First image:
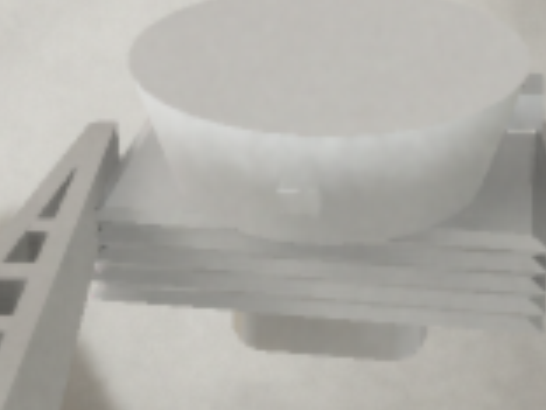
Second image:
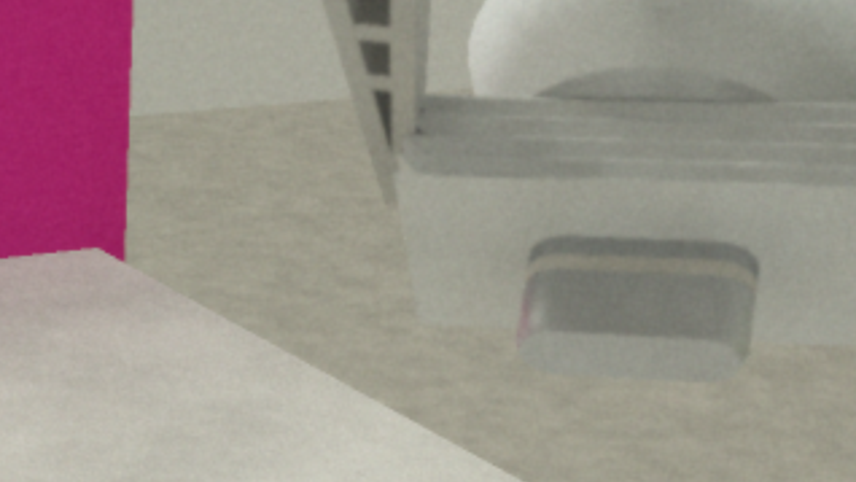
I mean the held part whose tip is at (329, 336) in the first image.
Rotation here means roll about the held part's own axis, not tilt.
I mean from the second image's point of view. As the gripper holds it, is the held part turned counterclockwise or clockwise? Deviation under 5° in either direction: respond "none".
counterclockwise
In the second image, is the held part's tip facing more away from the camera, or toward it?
toward
